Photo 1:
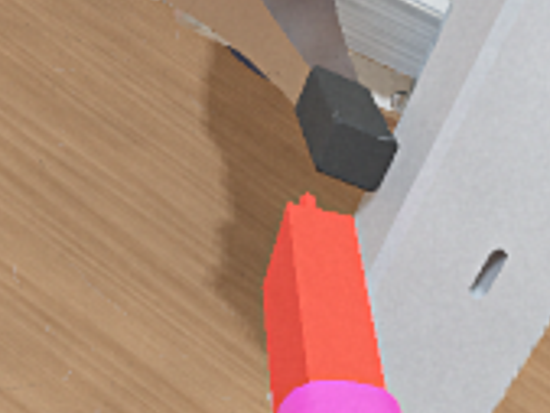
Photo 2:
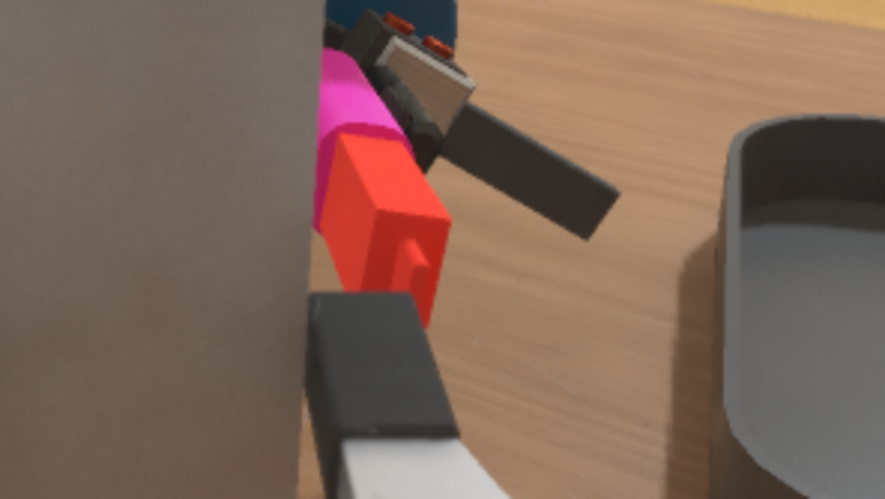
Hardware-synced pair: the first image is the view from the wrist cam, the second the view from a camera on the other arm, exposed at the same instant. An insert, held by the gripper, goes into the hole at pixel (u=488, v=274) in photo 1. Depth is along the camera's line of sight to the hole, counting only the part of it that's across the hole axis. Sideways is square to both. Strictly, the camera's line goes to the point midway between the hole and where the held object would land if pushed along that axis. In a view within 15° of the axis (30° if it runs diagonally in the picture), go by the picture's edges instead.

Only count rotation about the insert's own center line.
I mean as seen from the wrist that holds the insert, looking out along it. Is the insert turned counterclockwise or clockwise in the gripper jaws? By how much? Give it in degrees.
clockwise, 22°
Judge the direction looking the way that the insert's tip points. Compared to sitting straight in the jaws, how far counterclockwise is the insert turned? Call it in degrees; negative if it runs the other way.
-22
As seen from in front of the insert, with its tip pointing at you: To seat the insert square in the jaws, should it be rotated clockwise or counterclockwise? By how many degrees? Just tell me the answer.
clockwise, 22°
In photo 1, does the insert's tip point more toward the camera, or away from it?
away
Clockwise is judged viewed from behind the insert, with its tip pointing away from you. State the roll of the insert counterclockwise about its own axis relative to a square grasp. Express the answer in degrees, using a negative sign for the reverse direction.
-22
